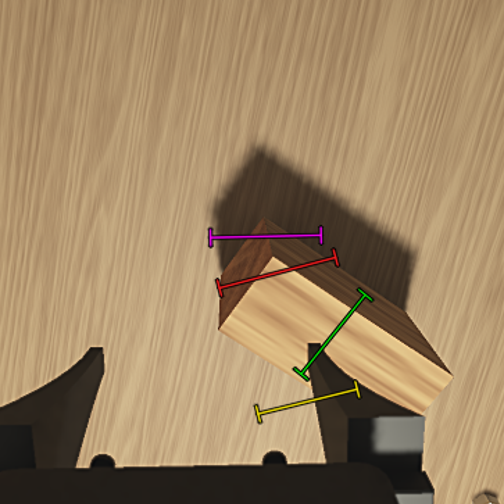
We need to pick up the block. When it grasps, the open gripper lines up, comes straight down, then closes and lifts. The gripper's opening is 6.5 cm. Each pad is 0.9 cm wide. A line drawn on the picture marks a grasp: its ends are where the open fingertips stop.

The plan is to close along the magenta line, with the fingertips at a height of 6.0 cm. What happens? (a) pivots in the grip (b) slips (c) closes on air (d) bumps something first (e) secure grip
b
